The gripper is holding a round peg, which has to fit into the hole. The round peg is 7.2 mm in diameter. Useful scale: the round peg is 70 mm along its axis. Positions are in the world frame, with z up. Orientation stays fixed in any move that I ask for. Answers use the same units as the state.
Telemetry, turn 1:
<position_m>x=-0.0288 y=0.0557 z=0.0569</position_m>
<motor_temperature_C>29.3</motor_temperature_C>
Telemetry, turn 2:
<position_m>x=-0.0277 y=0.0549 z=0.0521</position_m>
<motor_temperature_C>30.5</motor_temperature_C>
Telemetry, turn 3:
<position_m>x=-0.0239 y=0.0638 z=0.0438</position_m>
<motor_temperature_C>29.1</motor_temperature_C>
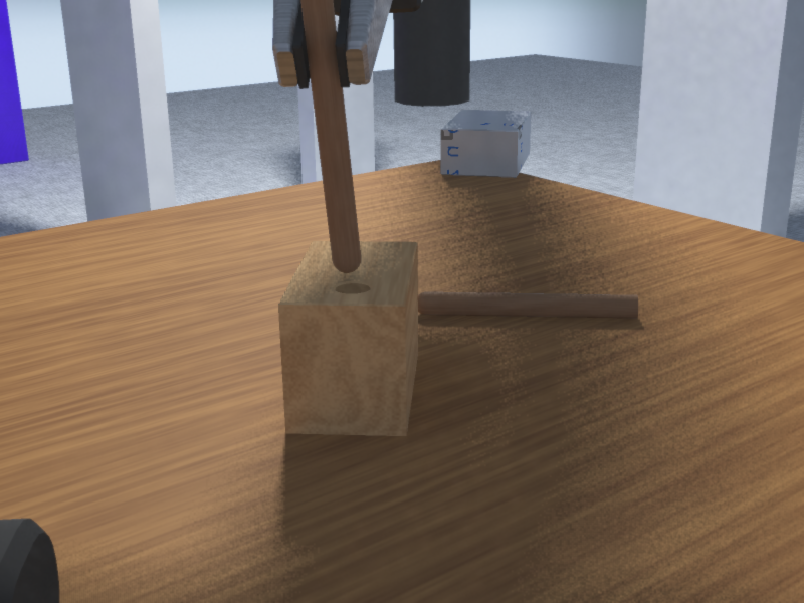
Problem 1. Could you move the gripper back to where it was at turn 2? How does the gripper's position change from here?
x=-0.0038 y=-0.0089 z=0.0083
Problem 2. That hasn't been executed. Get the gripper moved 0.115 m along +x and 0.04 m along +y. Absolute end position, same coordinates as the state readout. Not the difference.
x=0.0911 y=0.1038 z=0.0438
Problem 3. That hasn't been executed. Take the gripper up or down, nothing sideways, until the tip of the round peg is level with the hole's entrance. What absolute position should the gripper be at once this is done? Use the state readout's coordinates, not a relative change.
x=-0.0239 y=0.0638 z=0.0421
